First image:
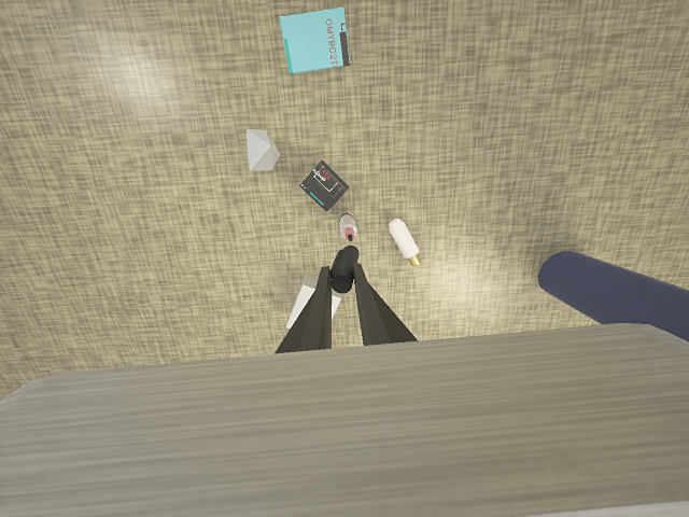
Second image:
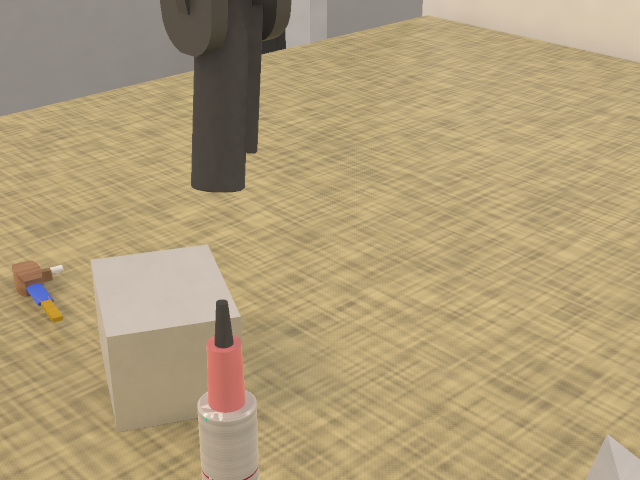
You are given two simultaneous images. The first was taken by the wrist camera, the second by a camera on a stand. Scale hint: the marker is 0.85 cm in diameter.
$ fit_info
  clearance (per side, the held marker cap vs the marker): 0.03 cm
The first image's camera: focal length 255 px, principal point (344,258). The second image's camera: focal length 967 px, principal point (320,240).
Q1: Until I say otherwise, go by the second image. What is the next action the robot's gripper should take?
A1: Swing the held marker cap's tail end 5° to the left and 12° nearer to the camera, pivoting on its leading end. Shift the held marker cap 2 mm nearer to the camera. Then slide it straight on.
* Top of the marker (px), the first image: (350,240)
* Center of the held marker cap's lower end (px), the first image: (350,252)
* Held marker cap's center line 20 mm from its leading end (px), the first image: (346,267)
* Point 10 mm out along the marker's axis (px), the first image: (351,243)
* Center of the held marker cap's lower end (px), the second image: (217,187)
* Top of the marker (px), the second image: (221,302)
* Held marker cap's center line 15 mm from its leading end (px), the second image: (220,114)
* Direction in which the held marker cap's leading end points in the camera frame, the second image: [-0.06, 0.97, 0.24]
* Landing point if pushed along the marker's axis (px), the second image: (223,297)
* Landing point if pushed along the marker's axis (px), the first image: (348,242)
